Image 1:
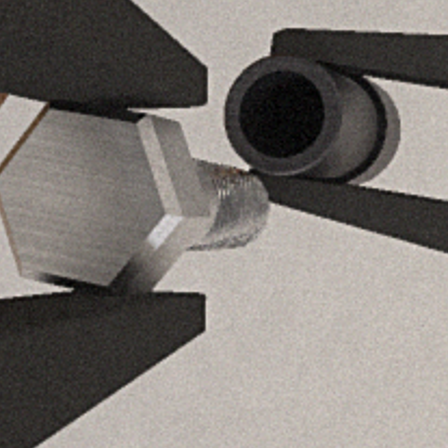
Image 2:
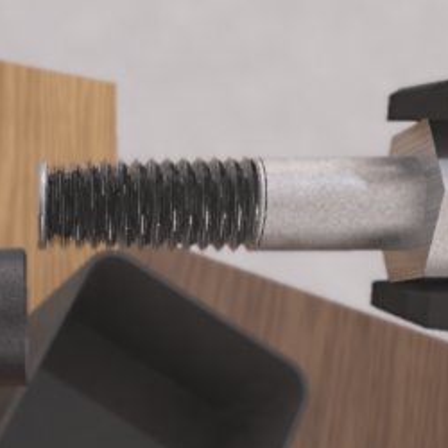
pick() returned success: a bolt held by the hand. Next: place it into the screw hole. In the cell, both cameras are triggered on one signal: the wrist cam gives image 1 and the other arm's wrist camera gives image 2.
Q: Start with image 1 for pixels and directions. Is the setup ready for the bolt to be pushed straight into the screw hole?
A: No. Shift the bolt 7 mm right and 13 mm up in the image. Then slide it straight in.
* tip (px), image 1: (231,207)
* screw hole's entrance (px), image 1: (281,114)
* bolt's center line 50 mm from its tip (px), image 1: (100,198)
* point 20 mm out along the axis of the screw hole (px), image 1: (245,104)
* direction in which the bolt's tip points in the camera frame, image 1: [0.35, -0.03, 0.94]
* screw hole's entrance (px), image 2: (27,317)
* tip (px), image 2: (37,205)
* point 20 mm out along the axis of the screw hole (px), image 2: (193,313)
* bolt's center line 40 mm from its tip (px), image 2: (364,203)
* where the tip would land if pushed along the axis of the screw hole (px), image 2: (25,206)
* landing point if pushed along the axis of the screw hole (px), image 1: (234,207)
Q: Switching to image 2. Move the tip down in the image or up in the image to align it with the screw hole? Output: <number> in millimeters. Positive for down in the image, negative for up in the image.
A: 14
